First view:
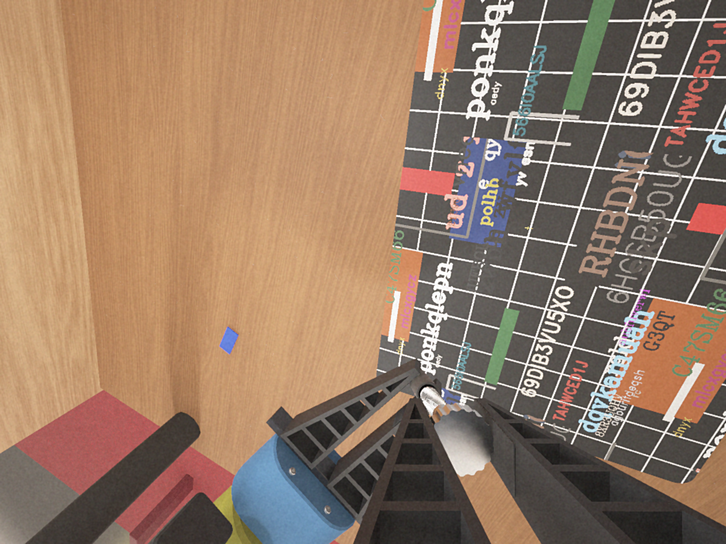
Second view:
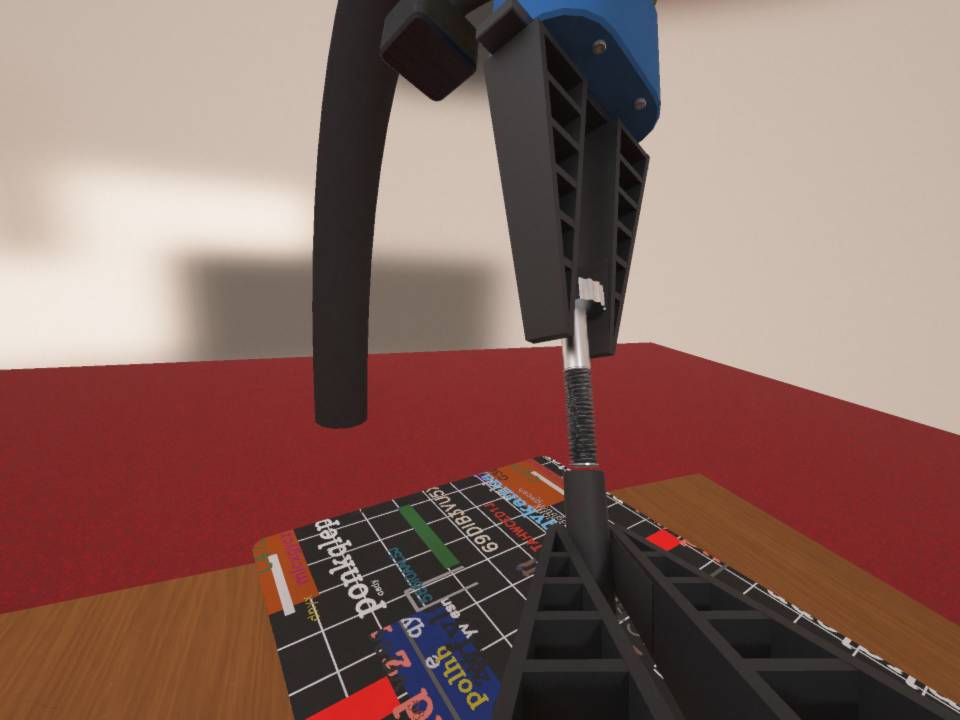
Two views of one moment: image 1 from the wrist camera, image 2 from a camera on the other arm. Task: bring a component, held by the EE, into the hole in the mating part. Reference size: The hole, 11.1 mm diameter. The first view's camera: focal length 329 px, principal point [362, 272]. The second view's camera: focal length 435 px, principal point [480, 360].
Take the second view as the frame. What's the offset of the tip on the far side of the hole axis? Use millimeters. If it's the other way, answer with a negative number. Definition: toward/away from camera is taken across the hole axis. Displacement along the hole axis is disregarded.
-0.1
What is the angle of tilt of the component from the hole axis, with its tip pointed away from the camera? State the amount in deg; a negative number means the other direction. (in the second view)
0.0
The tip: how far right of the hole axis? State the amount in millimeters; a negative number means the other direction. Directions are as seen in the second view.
0.4
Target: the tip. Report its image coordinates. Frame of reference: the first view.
[429, 395]
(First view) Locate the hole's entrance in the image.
[428, 394]
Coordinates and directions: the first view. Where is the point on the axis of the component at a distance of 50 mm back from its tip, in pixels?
[451, 427]
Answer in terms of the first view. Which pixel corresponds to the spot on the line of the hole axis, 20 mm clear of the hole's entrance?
[435, 404]
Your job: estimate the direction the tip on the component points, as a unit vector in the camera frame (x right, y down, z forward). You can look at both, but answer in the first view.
[0.01, 0.10, 0.99]
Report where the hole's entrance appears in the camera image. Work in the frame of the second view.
[583, 471]
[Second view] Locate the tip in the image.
[584, 466]
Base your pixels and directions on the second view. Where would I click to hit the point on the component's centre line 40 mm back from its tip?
[575, 354]
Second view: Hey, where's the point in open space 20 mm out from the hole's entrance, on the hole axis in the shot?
[579, 412]
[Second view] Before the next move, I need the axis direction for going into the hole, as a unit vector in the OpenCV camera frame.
[0.00, 0.95, -0.31]
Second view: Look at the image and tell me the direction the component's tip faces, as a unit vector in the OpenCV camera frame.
[0.00, 0.95, -0.31]
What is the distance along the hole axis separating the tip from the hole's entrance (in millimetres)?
1.6 mm
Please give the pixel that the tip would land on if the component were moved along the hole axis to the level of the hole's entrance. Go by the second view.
[584, 471]
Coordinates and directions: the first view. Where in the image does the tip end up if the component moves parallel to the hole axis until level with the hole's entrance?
[428, 394]
